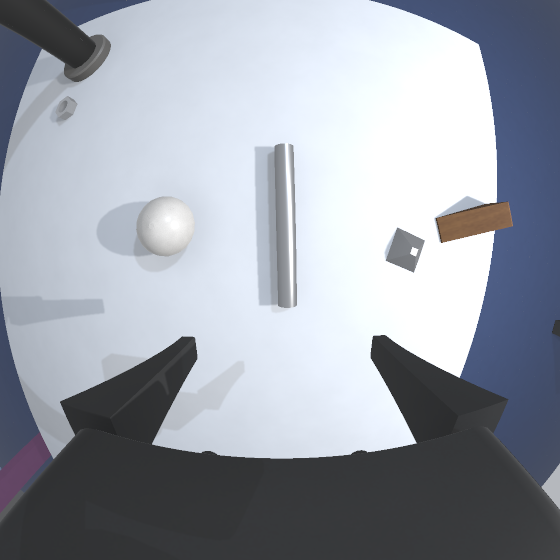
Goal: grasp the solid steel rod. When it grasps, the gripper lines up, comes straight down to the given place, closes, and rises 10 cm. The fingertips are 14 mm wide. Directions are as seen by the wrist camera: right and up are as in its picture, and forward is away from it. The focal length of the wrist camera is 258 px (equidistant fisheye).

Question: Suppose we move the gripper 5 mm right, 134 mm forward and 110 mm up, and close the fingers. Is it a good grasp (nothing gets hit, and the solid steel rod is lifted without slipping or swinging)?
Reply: Yes.
